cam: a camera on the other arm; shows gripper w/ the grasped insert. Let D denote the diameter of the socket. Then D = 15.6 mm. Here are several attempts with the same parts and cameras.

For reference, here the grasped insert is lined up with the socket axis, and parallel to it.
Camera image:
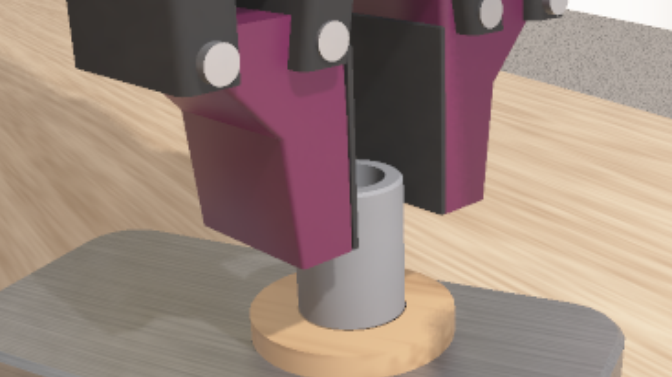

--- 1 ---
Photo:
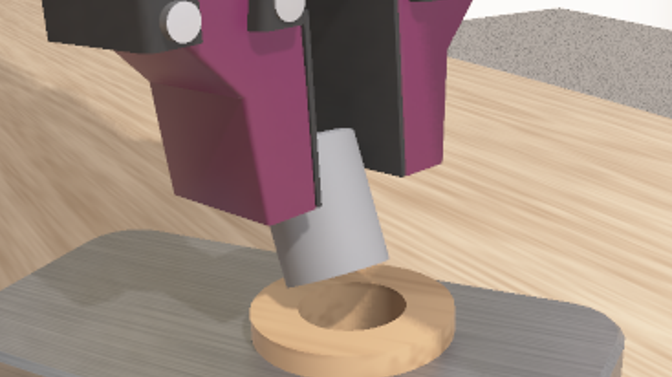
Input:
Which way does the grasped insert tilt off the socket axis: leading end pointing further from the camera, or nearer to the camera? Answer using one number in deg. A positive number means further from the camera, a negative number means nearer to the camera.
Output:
-21.7
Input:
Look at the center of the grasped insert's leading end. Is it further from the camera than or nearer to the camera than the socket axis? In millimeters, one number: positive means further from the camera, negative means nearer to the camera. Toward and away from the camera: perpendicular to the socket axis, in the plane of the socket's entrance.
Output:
1.4
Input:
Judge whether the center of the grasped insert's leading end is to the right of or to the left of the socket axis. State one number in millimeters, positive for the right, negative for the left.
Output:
-1.8
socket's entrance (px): [351, 305]

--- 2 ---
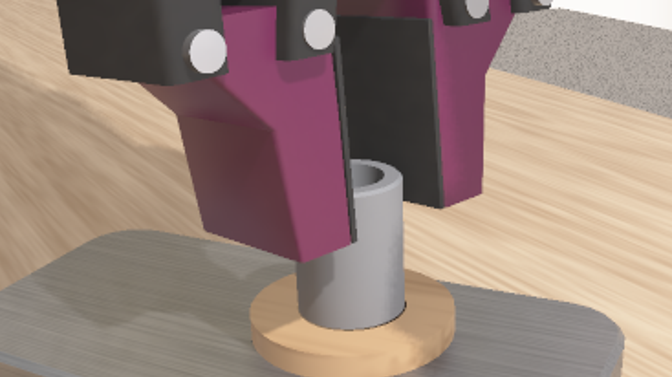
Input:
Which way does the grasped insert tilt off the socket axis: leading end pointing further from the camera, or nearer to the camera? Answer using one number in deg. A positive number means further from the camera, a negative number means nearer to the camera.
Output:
-0.1
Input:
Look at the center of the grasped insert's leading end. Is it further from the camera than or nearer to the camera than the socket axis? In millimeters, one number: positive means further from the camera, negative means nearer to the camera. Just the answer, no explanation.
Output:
0.0
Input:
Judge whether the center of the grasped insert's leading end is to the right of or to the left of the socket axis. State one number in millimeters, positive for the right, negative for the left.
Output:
0.0
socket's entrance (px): [351, 305]

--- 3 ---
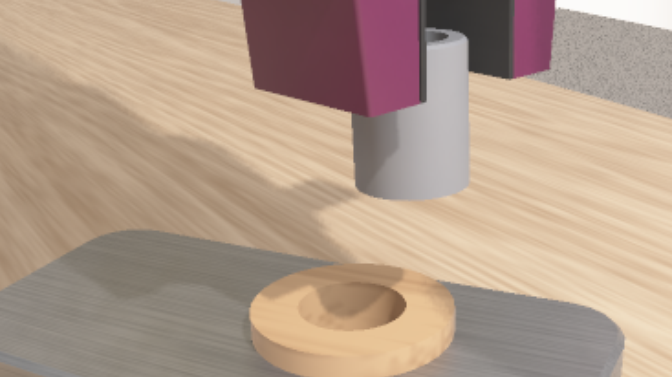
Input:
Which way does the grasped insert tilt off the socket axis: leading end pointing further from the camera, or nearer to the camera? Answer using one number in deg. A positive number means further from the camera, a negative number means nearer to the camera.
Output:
-1.3
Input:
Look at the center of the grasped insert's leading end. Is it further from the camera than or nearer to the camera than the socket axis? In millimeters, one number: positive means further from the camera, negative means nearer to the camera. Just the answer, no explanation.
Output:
-3.0
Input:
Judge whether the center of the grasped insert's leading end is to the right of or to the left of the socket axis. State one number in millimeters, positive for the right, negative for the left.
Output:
8.8
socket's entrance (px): [351, 305]

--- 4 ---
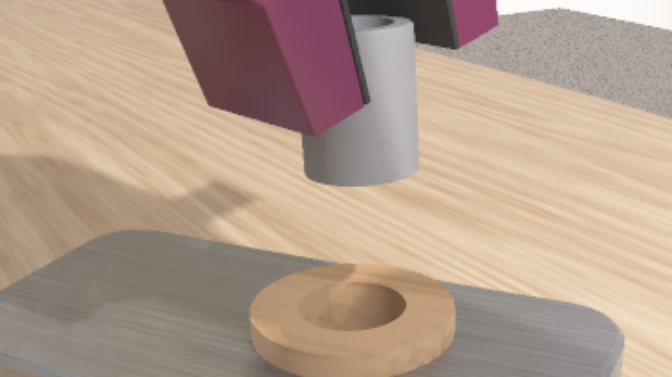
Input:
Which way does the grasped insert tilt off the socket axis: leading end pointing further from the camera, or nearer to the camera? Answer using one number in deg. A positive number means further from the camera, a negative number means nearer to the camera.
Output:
-1.5
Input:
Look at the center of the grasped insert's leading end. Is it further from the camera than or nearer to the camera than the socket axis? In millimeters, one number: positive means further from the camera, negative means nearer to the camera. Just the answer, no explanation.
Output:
-2.5
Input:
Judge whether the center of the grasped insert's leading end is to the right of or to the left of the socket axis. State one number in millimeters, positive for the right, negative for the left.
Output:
2.1
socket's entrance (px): [351, 305]

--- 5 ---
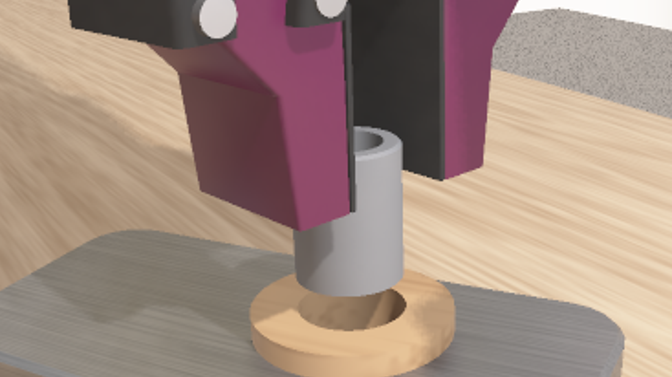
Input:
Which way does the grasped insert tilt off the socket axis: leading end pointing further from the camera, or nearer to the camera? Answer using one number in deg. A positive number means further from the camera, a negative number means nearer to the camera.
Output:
-0.1
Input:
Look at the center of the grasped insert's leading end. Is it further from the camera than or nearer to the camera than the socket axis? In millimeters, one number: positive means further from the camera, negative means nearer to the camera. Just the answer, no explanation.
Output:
0.1
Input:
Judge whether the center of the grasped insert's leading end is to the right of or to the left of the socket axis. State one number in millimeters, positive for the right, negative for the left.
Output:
-0.1
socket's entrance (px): [351, 305]

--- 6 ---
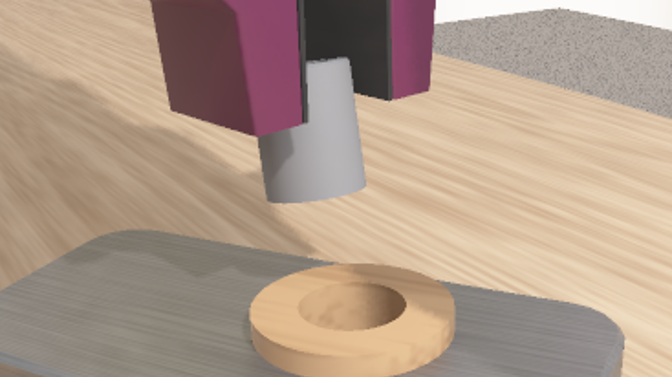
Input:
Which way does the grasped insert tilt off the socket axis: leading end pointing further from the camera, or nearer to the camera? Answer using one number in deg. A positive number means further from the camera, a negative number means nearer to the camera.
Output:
-10.1
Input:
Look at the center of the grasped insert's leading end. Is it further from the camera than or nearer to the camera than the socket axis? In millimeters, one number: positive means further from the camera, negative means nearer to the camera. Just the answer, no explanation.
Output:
13.5
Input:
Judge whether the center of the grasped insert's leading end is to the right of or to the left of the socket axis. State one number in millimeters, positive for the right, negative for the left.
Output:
-4.4
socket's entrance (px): [351, 305]
